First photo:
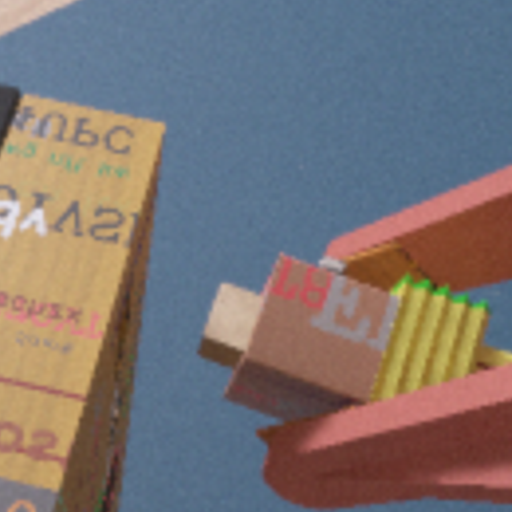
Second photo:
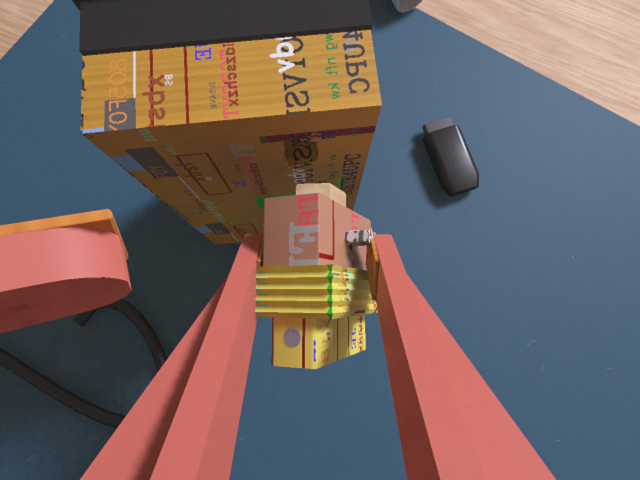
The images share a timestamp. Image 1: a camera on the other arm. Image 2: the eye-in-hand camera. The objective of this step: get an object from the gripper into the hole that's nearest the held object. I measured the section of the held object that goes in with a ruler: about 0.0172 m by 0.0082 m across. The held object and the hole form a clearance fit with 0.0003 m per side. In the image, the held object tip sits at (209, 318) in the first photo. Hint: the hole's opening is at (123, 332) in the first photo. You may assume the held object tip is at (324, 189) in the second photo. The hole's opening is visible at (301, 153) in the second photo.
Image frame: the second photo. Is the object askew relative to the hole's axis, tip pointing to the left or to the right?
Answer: right

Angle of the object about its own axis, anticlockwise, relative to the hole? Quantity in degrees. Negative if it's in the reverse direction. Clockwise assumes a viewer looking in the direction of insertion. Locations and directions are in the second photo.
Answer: +23.8

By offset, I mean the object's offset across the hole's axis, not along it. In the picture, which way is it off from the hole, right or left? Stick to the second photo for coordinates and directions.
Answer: right

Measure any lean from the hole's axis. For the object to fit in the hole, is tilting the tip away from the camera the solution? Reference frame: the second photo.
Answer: Yes

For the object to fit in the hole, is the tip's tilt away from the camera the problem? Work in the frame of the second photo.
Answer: No
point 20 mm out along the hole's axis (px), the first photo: (267, 364)
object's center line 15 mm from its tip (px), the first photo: (312, 356)
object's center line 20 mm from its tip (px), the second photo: (324, 263)
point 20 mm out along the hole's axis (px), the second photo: (308, 223)
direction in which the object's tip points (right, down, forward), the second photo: [0.00, -0.99, 0.13]
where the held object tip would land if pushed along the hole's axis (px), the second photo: (319, 151)
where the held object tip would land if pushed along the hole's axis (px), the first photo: (131, 301)

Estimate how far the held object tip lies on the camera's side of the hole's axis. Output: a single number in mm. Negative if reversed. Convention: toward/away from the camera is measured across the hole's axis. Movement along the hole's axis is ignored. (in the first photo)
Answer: -2.7

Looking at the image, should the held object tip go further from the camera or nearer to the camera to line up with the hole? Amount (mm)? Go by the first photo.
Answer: nearer, 2.7 mm
